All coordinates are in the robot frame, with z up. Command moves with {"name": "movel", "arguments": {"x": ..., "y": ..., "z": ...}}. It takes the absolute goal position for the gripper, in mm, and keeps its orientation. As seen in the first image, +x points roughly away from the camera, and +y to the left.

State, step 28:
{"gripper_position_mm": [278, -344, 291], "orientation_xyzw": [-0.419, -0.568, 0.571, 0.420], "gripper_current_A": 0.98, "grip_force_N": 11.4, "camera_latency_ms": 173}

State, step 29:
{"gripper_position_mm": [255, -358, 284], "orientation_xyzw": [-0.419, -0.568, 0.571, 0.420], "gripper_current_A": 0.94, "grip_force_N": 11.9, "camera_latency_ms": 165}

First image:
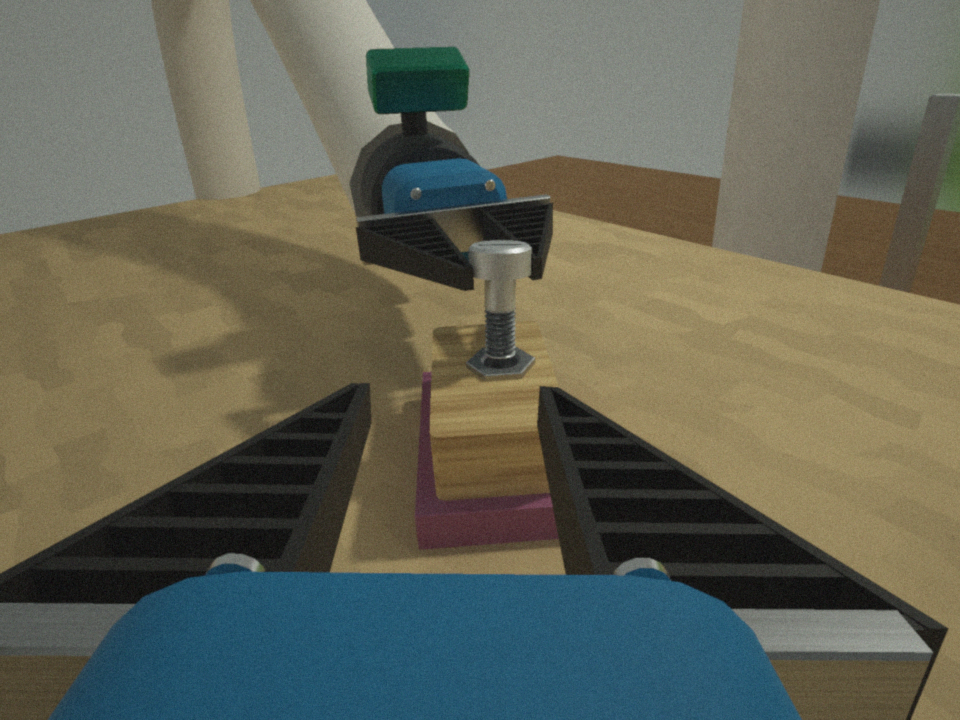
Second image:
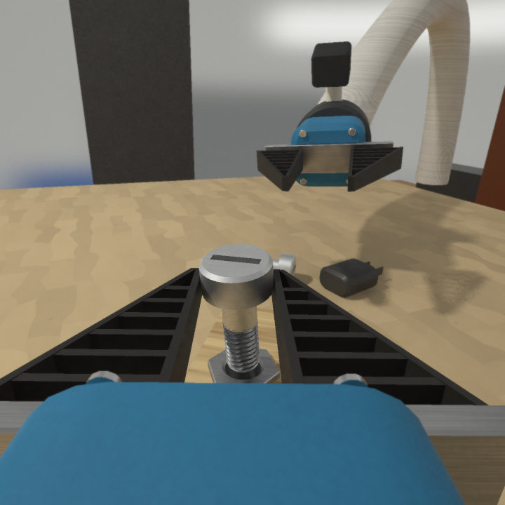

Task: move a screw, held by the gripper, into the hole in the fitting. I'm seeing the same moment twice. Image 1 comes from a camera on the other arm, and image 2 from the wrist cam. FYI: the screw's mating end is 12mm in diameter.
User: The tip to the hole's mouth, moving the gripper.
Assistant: {"name": "movel", "arguments": {"x": 255, "y": -358, "z": 282}}
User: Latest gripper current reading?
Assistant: 0.94 A
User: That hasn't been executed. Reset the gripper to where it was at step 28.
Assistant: {"name": "movel", "arguments": {"x": 278, "y": -344, "z": 291}}
